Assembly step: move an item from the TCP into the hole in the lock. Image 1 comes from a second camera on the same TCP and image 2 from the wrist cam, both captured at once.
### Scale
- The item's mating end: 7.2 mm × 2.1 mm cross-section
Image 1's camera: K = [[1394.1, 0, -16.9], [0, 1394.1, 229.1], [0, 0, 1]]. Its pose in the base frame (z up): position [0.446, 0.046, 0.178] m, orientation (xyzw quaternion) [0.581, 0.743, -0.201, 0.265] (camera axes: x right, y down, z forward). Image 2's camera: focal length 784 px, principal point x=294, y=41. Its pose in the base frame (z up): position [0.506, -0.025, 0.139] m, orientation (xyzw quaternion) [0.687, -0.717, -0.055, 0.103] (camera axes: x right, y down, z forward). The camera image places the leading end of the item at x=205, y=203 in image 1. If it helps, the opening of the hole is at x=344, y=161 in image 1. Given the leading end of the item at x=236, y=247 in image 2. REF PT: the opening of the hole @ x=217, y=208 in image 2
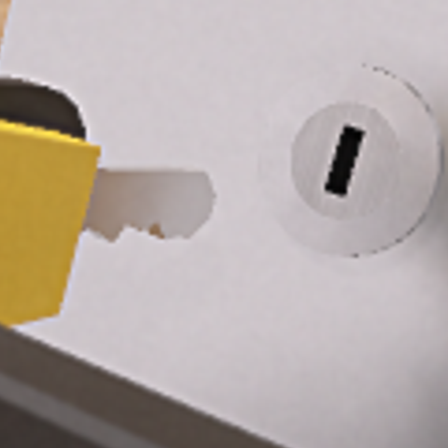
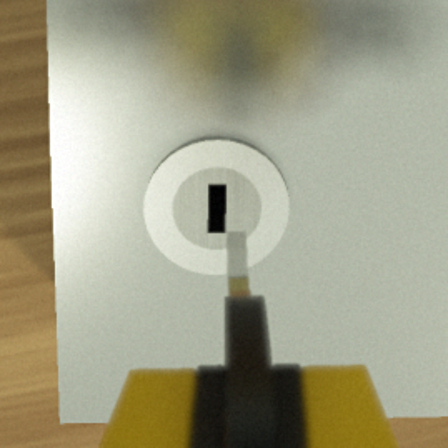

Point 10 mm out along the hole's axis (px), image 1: x=304, y=158
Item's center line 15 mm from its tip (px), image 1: x=120, y=204
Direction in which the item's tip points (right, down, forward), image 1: [0.65, -0.02, 0.76]
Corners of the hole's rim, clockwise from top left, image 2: x=208, y=183, x=226, y=184, x=225, y=233, x=207, y=233
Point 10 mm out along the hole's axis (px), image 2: x=215, y=240
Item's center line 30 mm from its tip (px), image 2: x=244, y=417
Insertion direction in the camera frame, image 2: [-0.07, -0.22, 0.97]
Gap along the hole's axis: 23.5 mm
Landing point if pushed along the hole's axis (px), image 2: x=236, y=171
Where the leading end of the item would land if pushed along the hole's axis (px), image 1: x=308, y=204

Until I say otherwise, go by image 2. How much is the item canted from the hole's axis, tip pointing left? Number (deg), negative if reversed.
1.3

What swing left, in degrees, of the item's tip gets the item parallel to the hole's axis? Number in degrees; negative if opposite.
-1.3

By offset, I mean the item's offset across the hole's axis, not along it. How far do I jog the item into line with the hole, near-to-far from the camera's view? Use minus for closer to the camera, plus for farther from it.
+6.0 mm

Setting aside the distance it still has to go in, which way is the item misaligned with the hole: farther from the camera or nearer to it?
Nearer

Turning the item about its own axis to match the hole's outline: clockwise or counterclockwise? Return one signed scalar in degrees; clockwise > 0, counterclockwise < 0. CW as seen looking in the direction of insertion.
1.2

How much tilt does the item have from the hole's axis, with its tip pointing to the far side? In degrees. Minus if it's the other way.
1.1

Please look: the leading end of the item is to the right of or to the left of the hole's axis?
Right

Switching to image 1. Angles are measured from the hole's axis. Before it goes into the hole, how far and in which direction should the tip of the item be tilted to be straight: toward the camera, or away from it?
1.5° away from the camera

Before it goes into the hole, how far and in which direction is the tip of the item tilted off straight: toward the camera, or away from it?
1.5° toward the camera
